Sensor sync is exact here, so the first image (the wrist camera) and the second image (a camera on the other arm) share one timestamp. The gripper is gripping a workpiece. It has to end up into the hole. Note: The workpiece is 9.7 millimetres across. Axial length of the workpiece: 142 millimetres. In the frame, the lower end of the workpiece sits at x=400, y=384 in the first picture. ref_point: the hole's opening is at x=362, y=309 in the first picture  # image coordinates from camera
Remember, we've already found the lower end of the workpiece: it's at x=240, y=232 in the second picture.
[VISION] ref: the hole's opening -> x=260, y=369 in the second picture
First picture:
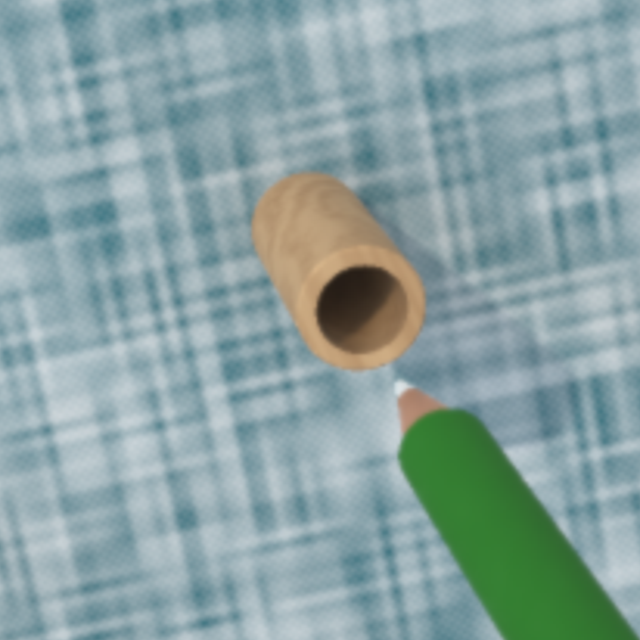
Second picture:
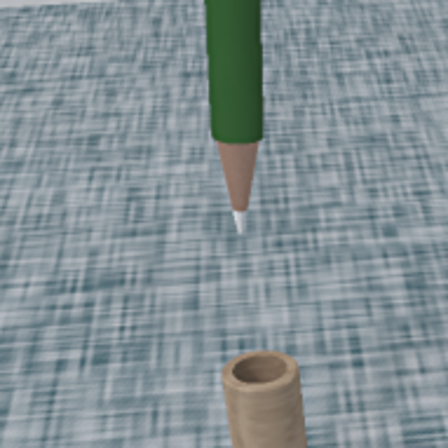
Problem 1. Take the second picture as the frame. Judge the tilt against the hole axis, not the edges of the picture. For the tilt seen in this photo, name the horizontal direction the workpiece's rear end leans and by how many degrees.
Right, 5°

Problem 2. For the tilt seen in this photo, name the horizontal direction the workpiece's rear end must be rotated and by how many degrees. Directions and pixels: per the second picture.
Left, 5°

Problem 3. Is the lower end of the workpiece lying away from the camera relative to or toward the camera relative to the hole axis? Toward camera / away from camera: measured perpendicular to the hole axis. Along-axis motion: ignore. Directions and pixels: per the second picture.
Toward

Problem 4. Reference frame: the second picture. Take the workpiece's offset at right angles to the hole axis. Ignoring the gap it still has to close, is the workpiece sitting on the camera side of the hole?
Yes

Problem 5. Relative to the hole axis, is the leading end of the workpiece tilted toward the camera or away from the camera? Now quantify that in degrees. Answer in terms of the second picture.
2 degrees toward

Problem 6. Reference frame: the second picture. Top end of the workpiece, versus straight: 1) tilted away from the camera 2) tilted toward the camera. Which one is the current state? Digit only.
1

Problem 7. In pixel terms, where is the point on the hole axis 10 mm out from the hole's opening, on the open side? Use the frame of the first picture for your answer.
x=376, y=331

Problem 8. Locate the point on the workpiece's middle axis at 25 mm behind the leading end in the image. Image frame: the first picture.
x=461, y=476

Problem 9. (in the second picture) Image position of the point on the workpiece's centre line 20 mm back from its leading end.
x=237, y=128

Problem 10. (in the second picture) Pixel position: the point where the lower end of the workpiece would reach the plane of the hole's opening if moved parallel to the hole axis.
x=258, y=372

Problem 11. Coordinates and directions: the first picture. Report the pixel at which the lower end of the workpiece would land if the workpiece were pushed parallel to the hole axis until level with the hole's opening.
x=352, y=309

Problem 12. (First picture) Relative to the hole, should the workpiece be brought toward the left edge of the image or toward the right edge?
It should be brought toward the right edge.
